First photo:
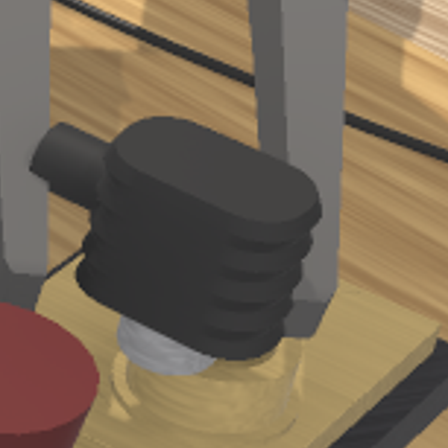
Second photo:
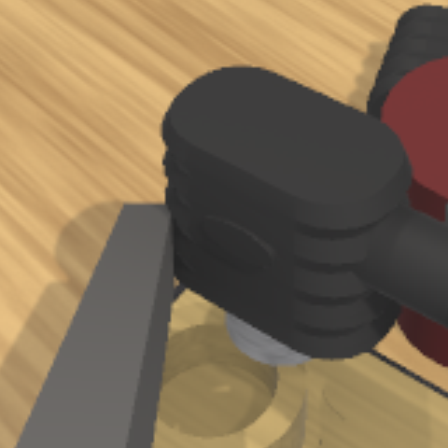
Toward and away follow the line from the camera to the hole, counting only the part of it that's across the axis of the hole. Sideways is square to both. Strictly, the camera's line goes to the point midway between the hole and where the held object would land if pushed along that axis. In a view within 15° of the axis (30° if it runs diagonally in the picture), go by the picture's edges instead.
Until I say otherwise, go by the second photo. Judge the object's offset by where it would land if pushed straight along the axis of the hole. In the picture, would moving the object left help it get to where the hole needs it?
Yes

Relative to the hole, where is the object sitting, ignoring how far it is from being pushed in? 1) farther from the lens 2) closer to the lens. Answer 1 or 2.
1

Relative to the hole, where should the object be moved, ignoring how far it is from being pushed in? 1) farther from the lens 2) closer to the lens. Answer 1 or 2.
2

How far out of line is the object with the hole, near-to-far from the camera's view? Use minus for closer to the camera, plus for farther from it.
+6.7 mm

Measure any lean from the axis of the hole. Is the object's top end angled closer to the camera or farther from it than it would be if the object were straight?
It's angled farther from the camera.

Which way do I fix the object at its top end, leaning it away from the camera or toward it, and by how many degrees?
Toward the camera, 3°

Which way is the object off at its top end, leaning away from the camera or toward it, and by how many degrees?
Away from the camera, 3°
